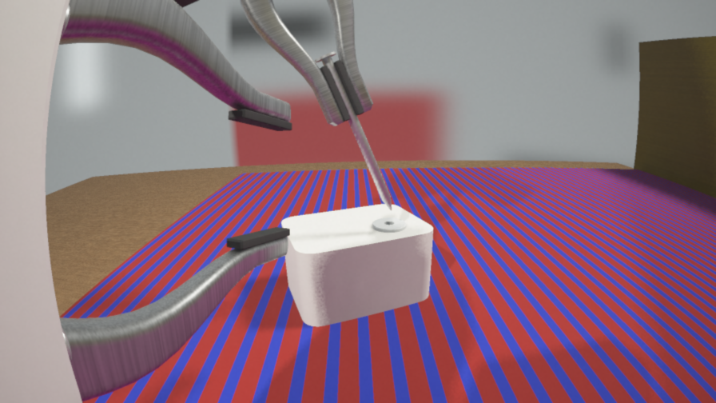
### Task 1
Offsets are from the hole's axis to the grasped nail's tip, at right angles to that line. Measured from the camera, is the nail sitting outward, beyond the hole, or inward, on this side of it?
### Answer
Inward
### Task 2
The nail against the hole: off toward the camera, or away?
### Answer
toward the camera
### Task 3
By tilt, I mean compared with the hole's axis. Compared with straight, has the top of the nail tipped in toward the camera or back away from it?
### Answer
It has tipped 5 degrees in toward the camera.
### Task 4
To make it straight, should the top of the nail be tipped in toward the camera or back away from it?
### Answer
It should be tipped 5 degrees back away from the camera.
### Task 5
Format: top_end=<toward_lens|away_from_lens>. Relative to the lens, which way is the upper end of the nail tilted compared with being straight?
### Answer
top_end=toward_lens
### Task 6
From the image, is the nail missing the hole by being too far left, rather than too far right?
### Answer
No
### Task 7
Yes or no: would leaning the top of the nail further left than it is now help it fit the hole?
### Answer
no
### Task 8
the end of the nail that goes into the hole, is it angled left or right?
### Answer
right
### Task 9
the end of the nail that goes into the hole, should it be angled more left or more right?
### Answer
left
